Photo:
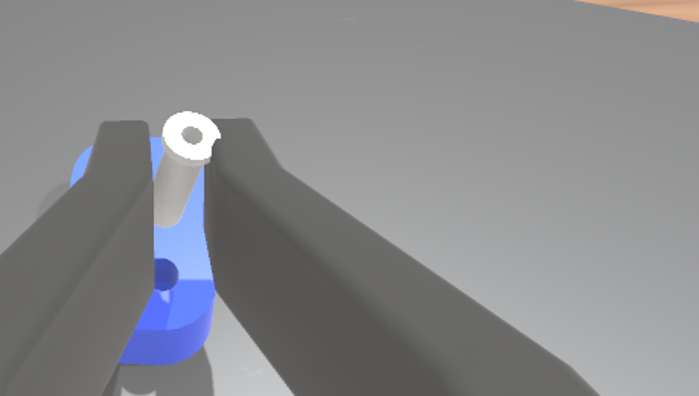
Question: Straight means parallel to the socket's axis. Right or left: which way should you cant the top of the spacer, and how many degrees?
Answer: Left, 10.7 degrees
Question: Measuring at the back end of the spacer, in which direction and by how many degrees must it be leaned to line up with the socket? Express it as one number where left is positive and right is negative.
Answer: +10.7°
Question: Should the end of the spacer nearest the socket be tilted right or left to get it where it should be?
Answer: right
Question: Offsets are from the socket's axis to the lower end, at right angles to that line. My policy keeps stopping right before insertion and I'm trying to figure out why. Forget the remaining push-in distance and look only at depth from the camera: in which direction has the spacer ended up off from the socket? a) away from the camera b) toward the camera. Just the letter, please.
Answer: b
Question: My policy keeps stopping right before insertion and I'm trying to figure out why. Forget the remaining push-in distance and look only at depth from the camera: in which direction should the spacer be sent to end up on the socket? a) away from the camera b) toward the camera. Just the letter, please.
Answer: a
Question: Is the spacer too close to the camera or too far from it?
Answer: Too close
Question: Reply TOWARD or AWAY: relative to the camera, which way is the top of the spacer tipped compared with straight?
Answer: AWAY
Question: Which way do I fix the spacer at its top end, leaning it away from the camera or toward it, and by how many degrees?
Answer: Toward the camera, 1.5°
